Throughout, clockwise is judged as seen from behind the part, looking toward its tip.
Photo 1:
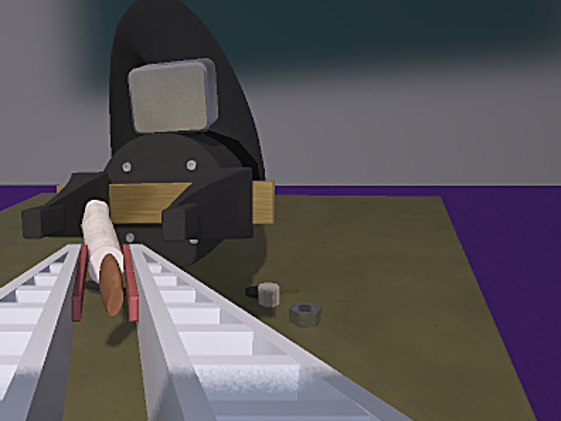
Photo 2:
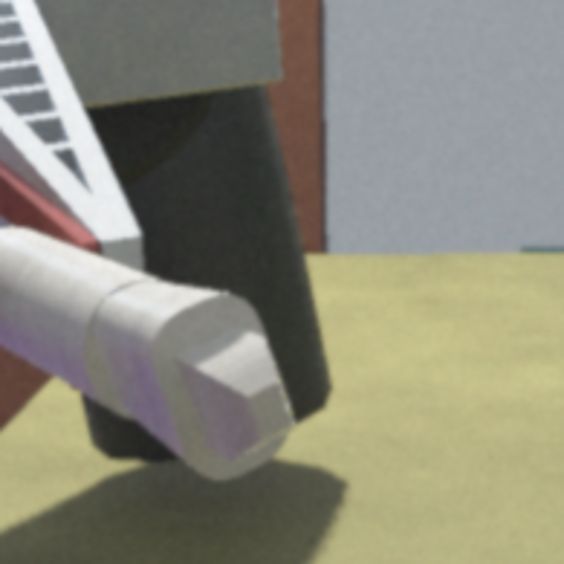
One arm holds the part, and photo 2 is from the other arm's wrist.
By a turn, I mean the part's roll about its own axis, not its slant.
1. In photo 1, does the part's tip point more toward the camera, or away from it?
Away

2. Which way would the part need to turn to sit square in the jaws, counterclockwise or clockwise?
Counterclockwise

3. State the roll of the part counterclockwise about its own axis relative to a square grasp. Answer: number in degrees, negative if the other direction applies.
-14
